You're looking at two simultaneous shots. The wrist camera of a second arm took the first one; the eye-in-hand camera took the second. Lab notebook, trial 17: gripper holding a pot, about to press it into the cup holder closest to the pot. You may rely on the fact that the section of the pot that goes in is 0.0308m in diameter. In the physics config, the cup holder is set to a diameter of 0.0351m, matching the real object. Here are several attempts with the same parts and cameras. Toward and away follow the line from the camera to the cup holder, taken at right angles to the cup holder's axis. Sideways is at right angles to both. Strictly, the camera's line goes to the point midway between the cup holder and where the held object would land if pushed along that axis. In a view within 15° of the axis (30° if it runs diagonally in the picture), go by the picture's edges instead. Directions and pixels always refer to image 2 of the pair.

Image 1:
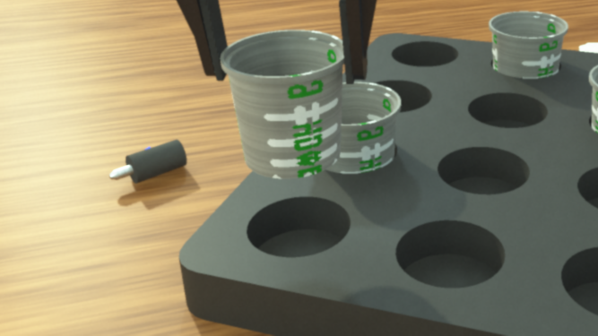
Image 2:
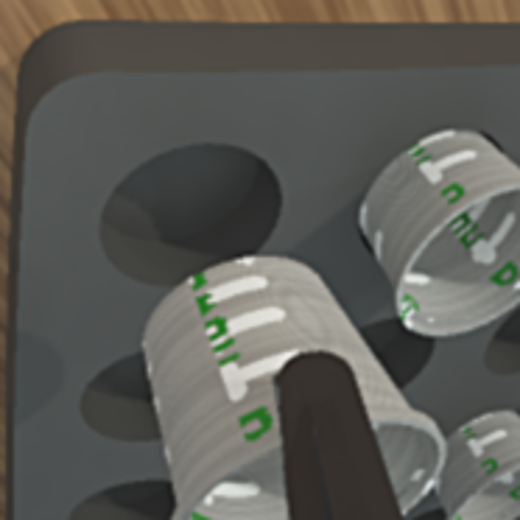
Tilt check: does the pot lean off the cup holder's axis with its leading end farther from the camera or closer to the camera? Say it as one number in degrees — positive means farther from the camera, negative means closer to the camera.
0

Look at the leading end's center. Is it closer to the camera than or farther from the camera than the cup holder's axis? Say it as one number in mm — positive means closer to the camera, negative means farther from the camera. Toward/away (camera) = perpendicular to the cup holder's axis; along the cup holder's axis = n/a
0

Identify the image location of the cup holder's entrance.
(192, 219)

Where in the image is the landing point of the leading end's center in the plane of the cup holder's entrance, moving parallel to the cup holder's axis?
(192, 219)

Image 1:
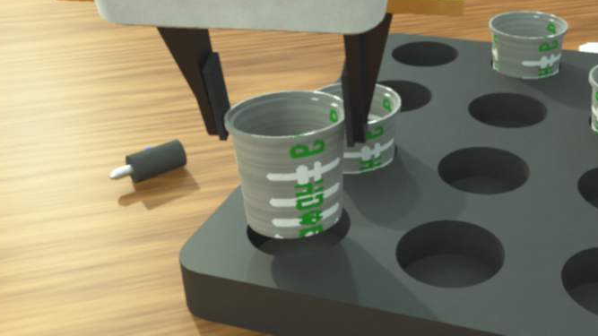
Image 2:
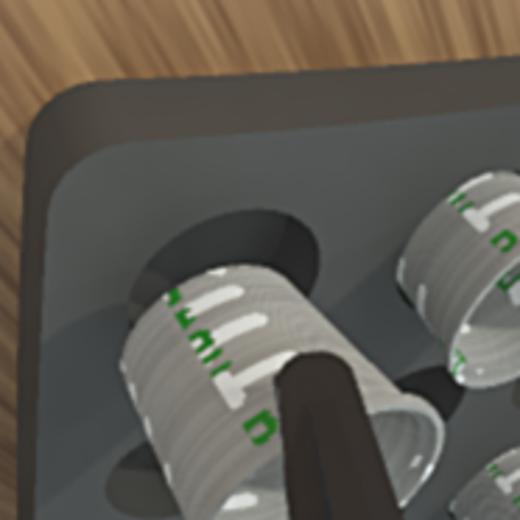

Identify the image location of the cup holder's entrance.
(227, 290)

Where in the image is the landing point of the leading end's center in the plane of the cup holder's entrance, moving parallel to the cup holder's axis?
(193, 303)

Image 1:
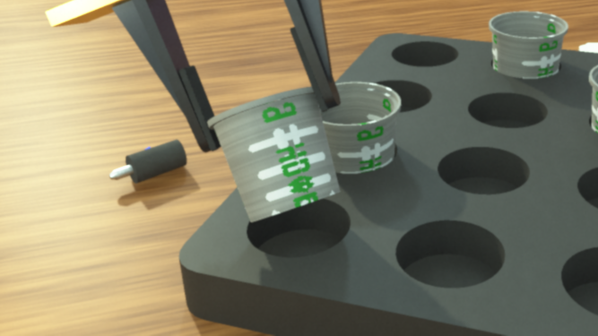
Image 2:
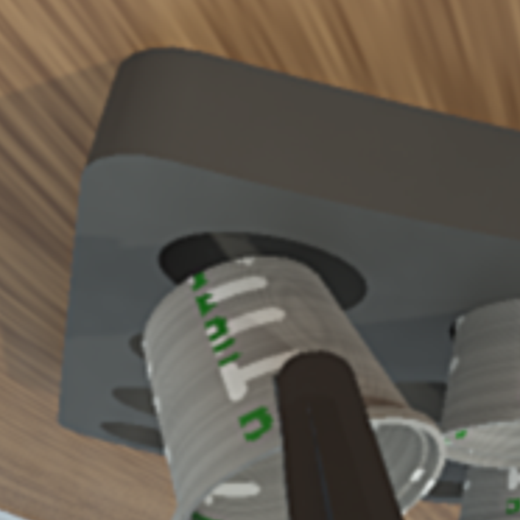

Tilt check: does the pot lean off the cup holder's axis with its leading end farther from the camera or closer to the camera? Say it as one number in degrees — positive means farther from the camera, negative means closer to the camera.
25

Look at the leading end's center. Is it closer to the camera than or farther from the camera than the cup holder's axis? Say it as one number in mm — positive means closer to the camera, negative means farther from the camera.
0

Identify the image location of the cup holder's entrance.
(261, 279)

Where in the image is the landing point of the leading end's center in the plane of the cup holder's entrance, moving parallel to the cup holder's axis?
(247, 277)

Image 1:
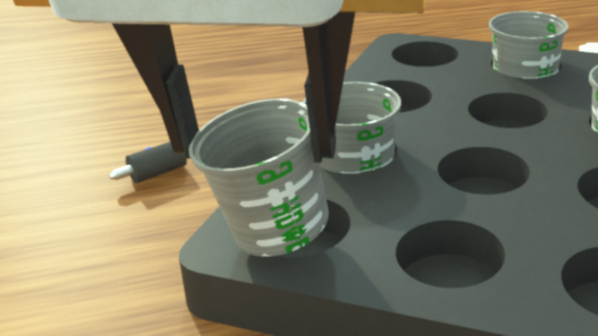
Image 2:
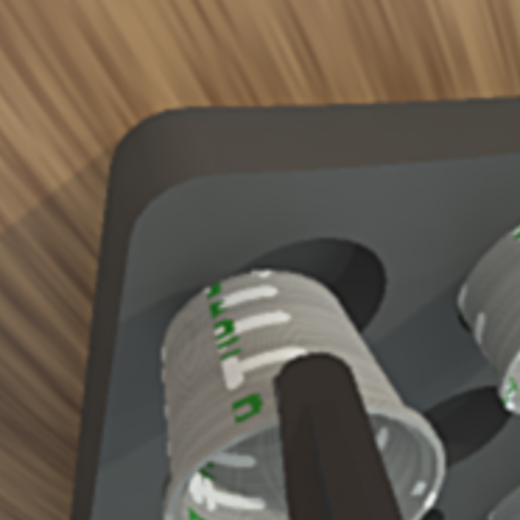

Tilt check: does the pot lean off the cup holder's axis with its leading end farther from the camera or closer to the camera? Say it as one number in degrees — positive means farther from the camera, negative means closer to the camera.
10

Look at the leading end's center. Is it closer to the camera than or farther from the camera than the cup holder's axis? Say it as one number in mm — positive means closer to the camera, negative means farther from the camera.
5

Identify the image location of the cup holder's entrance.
(295, 312)

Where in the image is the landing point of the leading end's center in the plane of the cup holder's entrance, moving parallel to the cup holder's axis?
(242, 314)
